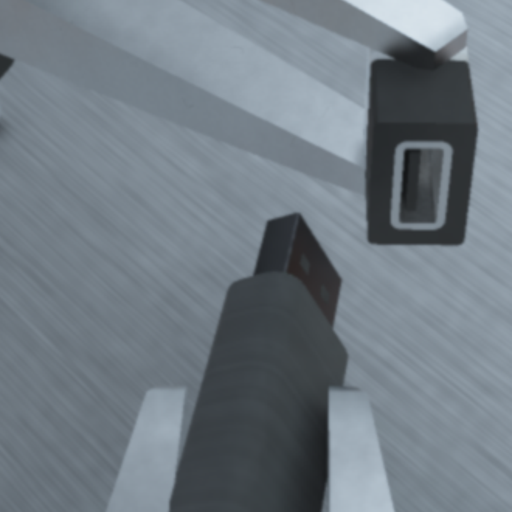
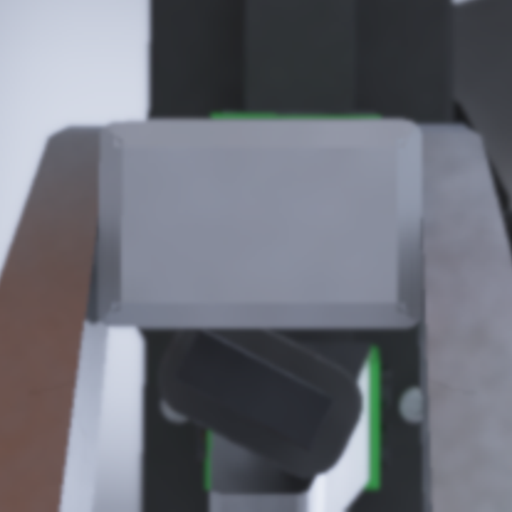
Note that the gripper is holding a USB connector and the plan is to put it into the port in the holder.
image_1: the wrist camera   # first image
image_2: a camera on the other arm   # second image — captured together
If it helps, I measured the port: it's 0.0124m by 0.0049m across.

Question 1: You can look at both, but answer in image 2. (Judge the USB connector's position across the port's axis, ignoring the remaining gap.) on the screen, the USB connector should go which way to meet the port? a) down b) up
b
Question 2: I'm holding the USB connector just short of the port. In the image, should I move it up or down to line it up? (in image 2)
up
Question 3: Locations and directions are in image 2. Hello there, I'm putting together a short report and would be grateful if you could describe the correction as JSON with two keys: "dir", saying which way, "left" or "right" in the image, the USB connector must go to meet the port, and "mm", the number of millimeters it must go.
{"dir": "right", "mm": 2}
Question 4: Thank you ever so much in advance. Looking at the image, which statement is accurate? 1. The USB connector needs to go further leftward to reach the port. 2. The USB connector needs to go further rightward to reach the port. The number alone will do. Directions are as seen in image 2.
2
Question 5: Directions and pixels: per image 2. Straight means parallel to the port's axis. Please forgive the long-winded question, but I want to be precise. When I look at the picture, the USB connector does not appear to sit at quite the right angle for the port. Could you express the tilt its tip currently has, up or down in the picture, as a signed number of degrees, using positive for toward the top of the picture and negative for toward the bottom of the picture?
+8°
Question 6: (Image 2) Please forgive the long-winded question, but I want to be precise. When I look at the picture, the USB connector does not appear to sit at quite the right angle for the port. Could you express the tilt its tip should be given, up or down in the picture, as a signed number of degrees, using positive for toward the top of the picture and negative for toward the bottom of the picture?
-8°
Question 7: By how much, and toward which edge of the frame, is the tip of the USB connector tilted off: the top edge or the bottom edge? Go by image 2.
8° toward the top edge
